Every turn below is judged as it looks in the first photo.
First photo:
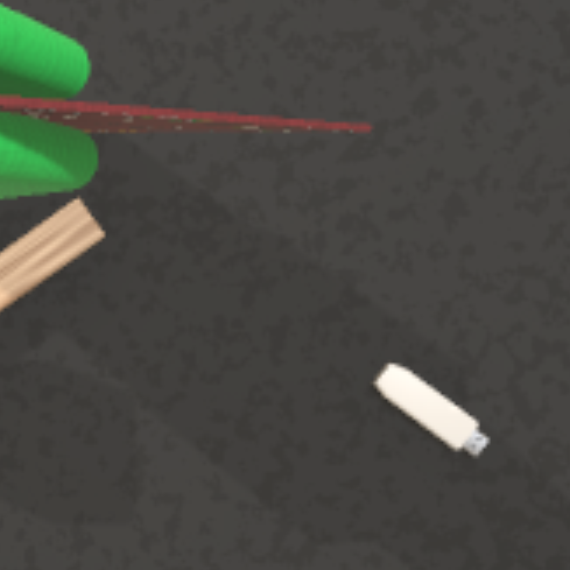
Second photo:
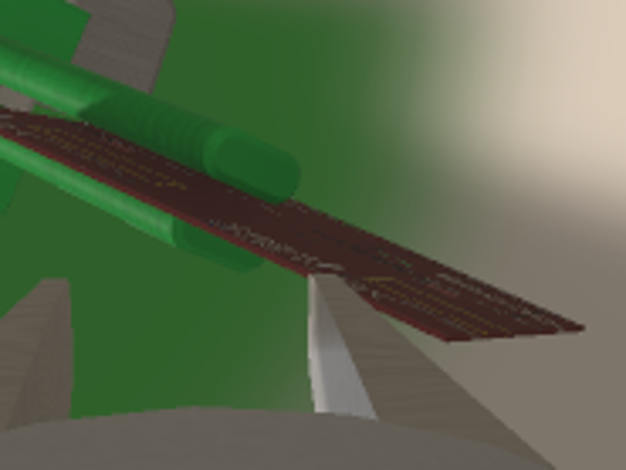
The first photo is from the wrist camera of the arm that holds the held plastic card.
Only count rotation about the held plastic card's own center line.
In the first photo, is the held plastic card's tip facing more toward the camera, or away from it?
Away
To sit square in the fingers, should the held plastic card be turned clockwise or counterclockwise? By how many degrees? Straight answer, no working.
Counterclockwise, 8 deg
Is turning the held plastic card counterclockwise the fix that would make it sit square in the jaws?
Yes
